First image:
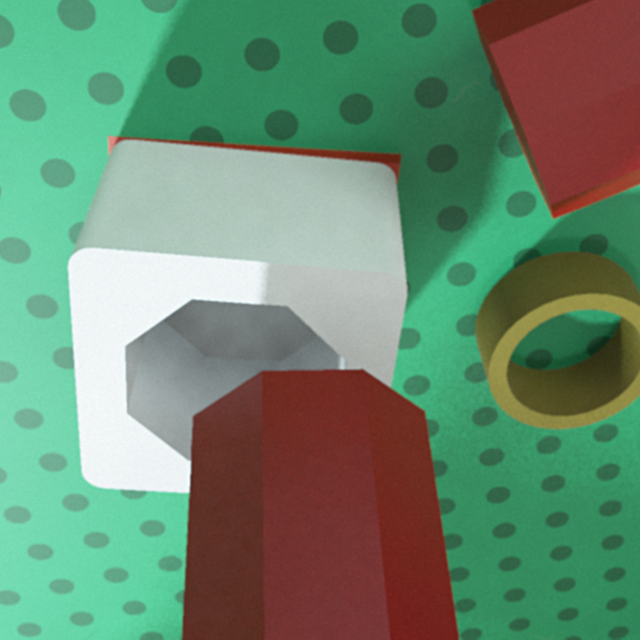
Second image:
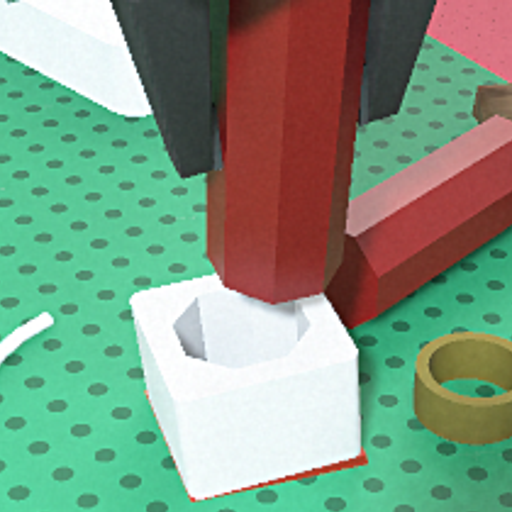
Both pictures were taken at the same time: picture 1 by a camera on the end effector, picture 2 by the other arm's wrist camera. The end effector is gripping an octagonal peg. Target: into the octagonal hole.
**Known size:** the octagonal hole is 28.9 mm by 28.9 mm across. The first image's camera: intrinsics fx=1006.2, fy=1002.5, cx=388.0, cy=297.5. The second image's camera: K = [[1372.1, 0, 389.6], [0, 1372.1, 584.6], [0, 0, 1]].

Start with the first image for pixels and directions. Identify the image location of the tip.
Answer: (309, 441)
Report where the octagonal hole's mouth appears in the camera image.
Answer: (235, 388)
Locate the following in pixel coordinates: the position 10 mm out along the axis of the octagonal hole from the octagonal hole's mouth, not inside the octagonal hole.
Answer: (228, 440)
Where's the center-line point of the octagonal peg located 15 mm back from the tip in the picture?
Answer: (314, 550)
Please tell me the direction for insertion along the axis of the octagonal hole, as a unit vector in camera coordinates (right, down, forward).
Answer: [-0.04, -0.59, 0.81]
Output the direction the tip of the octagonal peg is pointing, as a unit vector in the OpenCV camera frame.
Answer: [-0.09, -0.72, 0.69]
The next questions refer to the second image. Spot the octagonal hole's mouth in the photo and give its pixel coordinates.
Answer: (241, 325)
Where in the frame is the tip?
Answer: (274, 257)
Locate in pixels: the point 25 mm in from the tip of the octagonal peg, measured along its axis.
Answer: (279, 163)
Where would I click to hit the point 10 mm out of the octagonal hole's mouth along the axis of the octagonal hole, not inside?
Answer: (237, 287)
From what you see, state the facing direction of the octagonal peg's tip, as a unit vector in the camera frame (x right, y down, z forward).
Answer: [-0.11, 0.57, 0.81]
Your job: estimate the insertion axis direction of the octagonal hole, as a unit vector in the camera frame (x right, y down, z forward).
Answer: [0.01, 0.67, 0.74]
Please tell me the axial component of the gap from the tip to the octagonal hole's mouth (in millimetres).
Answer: 13.0
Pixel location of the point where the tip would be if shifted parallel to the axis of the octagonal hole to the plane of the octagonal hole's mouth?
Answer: (278, 306)
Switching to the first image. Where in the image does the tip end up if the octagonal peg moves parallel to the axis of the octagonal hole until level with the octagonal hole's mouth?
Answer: (311, 373)
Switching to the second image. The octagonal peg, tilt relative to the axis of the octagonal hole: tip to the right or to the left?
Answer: left
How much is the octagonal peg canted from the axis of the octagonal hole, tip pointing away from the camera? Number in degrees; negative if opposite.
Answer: +8.1
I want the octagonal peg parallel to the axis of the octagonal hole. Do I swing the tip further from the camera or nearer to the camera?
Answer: nearer
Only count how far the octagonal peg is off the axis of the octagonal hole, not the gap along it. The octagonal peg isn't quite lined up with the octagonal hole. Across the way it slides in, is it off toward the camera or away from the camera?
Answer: away
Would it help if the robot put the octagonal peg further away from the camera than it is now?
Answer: No
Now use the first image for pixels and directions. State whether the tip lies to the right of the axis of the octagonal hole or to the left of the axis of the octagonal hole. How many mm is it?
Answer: 9.9 mm right
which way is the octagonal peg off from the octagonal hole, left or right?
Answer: right
